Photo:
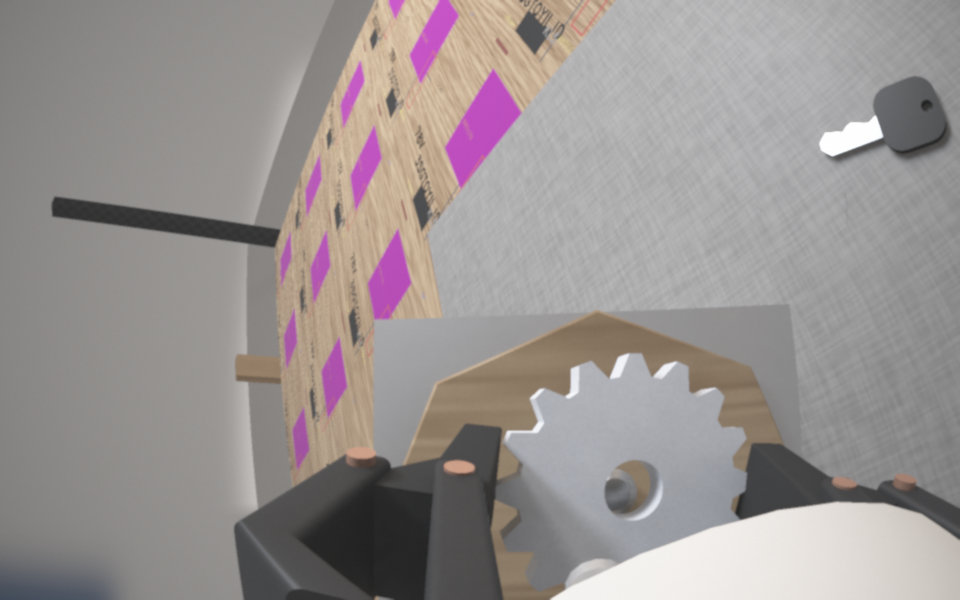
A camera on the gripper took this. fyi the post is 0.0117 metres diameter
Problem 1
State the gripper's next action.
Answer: Tilt the held object's rear end 6° left, pivoting on its leading end. Shift the held object 3.1 mm down in the image. Then guide it straight on.
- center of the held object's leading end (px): x=623, y=485
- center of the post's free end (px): x=614, y=494
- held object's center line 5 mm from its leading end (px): x=630, y=488
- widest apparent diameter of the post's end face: 34 px
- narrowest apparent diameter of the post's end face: 31 px
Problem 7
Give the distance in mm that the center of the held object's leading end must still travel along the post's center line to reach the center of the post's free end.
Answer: Can't tell exactly when looking along the axis: roughly 6 to 19 mm. A look from the side would settle it.
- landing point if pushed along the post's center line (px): x=615, y=481
